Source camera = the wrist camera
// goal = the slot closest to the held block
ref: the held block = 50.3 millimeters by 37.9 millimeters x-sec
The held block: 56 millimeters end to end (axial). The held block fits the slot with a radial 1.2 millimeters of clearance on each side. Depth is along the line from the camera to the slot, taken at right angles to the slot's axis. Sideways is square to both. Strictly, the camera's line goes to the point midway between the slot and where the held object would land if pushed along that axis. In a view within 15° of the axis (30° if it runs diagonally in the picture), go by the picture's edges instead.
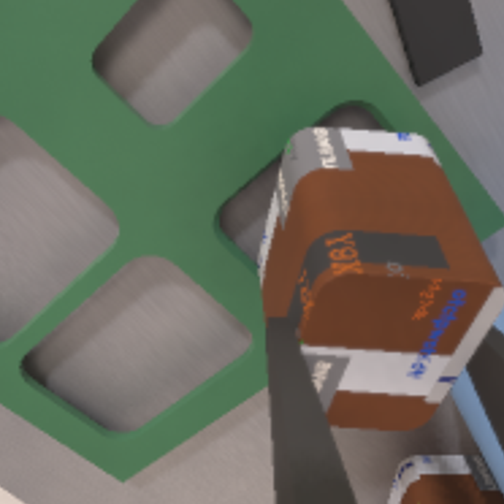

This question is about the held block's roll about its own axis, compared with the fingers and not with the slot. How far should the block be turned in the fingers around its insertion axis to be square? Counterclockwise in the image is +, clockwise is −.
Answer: 5°
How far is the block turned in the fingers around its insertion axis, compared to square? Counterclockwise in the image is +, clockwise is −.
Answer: -5°
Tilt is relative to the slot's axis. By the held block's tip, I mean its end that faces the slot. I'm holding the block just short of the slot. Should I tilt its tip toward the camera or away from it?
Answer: Away from the camera.
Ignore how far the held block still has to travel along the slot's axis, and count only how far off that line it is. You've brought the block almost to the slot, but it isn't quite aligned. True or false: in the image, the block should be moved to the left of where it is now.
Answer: True
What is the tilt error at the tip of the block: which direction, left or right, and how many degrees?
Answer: Right, 6°
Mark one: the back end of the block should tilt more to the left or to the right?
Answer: right
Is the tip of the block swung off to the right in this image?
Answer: Yes.
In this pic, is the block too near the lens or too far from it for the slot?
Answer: Too near
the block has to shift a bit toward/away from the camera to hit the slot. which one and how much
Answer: away, 1.8 mm
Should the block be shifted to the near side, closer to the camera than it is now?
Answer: No
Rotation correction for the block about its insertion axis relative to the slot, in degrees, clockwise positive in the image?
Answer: +40
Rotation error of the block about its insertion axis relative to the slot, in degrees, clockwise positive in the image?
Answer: -40
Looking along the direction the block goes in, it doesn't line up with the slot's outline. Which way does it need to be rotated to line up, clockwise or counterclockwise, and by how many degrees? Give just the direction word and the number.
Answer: clockwise 40
